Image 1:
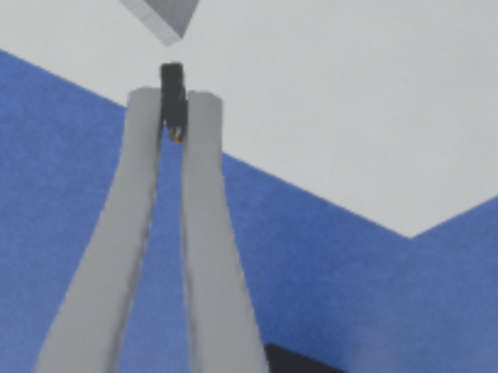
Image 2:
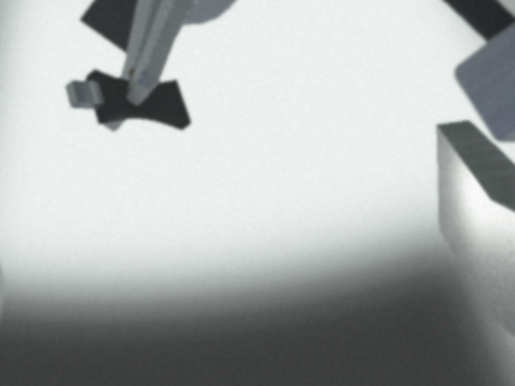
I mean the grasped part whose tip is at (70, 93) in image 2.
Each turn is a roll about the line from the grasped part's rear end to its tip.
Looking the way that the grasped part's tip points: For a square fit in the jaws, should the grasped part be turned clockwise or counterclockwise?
clockwise
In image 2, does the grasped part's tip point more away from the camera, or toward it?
toward
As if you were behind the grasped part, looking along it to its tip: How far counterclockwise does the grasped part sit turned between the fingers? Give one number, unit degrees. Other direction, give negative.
9.7
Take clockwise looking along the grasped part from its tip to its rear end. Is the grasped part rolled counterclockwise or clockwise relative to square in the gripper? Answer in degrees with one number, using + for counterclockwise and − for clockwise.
-9.7
